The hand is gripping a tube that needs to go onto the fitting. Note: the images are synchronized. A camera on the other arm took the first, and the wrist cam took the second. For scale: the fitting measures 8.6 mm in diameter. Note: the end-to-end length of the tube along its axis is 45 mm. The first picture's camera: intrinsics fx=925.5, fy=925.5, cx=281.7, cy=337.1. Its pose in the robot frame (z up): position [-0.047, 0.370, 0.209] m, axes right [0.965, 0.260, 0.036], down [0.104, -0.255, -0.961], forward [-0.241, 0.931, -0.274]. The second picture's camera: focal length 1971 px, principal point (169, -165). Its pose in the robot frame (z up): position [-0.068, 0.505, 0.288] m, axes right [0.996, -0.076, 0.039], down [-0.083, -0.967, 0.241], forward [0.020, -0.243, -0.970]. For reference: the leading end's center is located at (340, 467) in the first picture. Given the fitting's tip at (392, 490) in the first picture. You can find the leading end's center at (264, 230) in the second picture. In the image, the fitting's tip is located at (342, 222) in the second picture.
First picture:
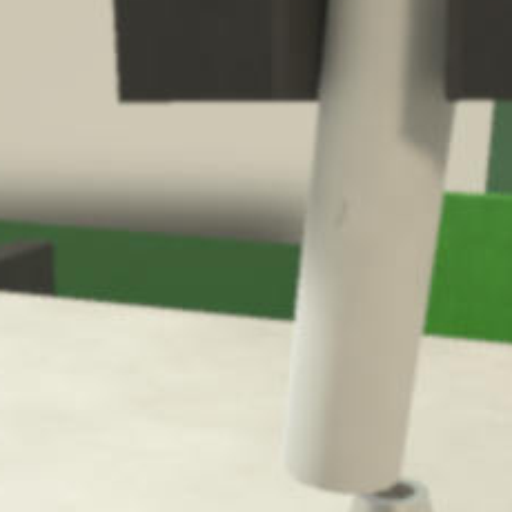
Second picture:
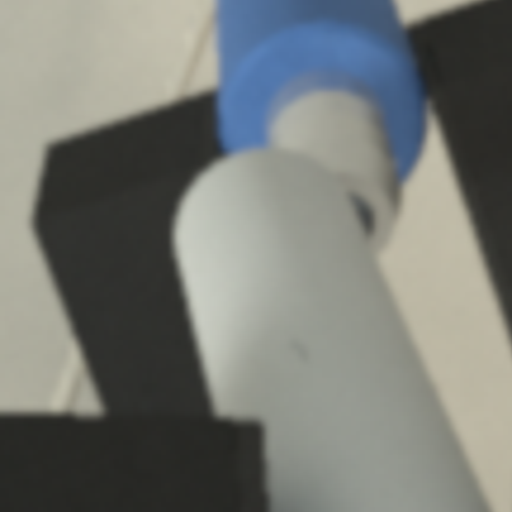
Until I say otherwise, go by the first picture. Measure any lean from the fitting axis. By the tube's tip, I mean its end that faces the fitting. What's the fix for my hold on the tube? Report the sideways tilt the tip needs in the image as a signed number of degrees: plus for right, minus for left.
6°
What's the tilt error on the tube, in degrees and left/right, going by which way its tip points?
6° left
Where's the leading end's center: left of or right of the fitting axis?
Left
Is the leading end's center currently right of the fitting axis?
No
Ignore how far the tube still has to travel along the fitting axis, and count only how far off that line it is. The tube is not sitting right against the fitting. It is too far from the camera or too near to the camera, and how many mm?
Too far from the camera, by 1.4 mm.
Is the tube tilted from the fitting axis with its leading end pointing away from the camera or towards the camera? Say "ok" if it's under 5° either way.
ok
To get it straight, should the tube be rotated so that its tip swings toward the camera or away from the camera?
Toward the camera
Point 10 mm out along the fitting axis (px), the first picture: (394, 387)
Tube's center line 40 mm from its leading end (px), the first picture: (397, 22)
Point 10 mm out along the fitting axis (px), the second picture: (354, 294)
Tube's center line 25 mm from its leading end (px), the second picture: (339, 445)
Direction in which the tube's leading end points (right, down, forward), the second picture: [-0.11, -0.24, 0.96]
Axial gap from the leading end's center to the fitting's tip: 0.0015 m
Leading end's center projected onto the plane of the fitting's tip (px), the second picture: (263, 219)
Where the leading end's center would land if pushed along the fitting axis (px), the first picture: (340, 482)
